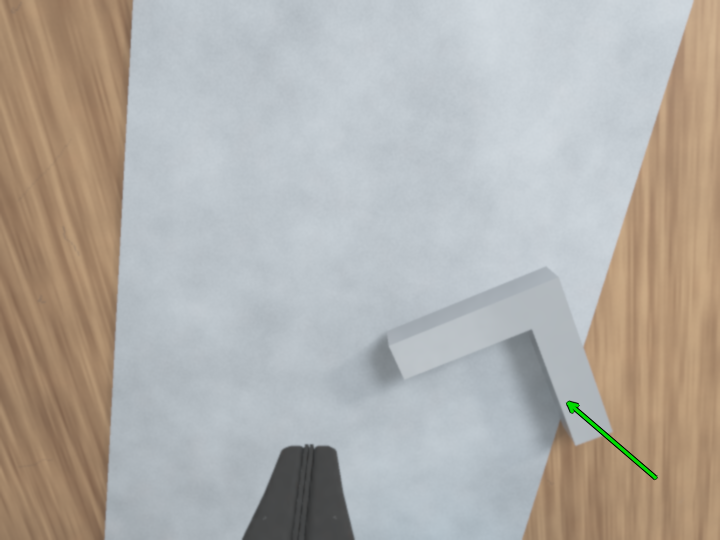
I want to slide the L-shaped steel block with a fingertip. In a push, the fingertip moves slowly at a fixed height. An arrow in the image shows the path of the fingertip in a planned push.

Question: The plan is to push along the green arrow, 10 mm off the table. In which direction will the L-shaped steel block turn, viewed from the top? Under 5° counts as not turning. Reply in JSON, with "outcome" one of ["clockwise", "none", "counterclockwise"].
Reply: {"outcome": "none"}
